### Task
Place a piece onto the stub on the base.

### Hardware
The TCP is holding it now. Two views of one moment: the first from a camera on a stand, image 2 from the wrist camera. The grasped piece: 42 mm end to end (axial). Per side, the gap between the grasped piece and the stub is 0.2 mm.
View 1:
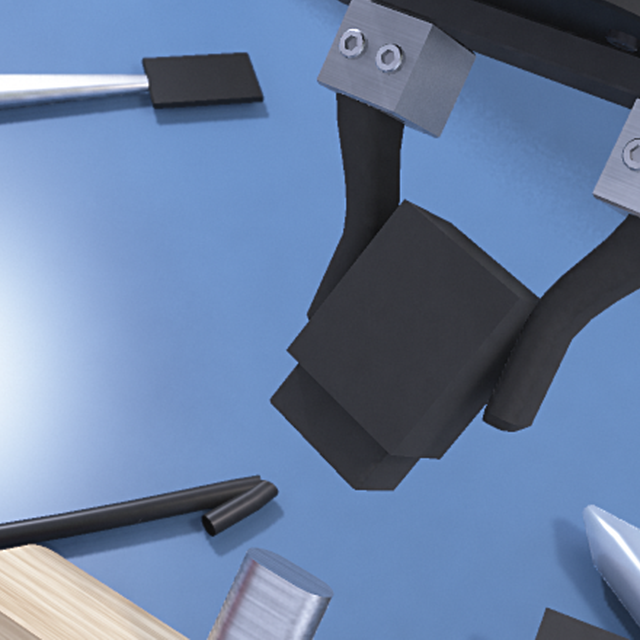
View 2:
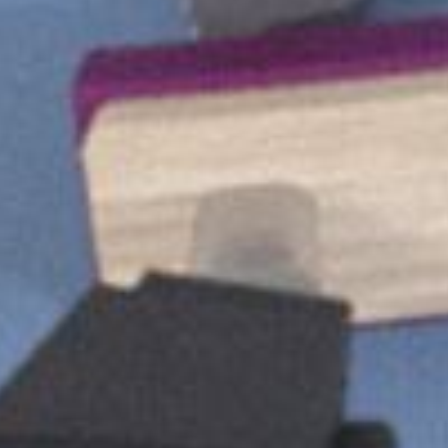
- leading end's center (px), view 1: (331, 446)
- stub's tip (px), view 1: (290, 571)
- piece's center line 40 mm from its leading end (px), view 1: (474, 268)
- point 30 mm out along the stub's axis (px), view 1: (358, 424)
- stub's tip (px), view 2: (252, 305)
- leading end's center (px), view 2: (244, 346)
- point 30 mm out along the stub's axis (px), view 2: (247, 426)
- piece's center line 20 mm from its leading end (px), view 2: (186, 440)
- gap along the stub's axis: 25.8 mm
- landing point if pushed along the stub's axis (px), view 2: (249, 250)
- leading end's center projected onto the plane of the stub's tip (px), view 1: (271, 576)
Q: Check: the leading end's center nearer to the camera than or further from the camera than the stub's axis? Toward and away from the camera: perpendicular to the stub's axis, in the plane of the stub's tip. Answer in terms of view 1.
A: nearer
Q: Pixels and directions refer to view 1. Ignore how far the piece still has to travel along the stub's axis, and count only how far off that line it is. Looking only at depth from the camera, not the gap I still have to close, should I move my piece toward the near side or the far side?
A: Toward the far side.
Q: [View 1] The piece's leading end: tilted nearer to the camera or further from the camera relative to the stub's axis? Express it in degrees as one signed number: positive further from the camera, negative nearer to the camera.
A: 5
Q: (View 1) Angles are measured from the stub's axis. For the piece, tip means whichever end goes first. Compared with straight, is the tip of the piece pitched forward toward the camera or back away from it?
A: The tip is pitched back away from the camera.
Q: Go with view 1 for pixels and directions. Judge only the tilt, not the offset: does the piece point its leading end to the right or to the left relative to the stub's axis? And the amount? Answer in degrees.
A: left, 14°
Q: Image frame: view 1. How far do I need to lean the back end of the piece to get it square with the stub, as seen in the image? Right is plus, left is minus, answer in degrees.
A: -14°
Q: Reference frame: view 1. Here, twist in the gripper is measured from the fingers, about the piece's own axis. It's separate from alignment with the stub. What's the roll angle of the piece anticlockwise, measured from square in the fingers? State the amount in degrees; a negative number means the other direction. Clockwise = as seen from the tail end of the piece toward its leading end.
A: 0
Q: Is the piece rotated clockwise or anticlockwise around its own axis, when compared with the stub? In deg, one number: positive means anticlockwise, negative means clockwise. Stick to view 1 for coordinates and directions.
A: -8
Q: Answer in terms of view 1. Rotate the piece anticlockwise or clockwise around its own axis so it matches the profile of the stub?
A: anticlockwise
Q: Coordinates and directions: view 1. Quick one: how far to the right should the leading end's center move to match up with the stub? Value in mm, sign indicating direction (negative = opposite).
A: 2.7
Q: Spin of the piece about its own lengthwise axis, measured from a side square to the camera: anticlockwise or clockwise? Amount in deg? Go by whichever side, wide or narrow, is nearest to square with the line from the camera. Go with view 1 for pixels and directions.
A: clockwise, 22°
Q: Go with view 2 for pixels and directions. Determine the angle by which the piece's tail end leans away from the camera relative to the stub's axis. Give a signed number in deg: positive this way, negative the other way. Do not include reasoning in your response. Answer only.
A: 2
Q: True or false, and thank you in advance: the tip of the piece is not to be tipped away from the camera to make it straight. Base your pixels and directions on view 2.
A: False
